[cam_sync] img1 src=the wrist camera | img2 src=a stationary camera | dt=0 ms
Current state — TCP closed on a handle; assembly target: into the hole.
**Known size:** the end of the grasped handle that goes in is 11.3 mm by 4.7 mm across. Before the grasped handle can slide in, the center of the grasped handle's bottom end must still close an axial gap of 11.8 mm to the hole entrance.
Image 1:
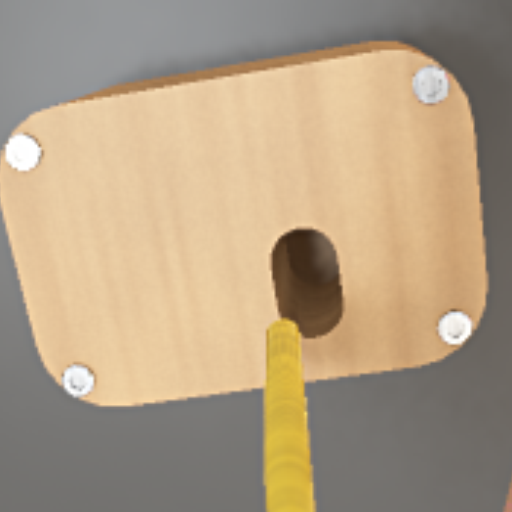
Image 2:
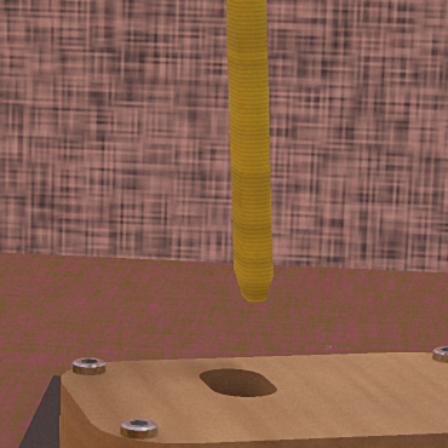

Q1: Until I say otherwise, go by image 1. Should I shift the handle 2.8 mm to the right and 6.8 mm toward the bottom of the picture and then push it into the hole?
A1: Not yet. That move goes the wrong way. Swing the handle's rear end 4° to the left, pivoting on its leading end. Roll it 4° anticlockwise, as seen from its rear end. Move the handle 2.8 mm to the right and 6.8 mm toward the top of the picture. Then guide it straight in.
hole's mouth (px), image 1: (307,283)
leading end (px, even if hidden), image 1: (284,350)
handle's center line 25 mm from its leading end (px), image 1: (286,409)
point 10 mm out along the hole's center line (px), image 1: (305,300)
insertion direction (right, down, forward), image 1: [0.05, -0.41, 0.91]
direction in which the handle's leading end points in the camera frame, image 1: [-0.01, -0.41, 0.91]
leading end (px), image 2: (253,297)
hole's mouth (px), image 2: (237,382)
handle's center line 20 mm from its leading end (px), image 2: (250,169)
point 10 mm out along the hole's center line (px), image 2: (240,318)
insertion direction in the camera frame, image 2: [-0.02, 0.97, 0.23]
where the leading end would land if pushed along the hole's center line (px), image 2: (250,371)
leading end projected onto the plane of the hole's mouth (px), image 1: (288,328)

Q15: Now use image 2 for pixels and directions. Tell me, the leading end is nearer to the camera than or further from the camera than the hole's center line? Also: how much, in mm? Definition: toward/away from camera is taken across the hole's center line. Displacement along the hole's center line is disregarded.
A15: 7.1 mm further

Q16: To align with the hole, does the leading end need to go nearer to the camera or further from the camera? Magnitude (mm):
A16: 7.1 mm nearer
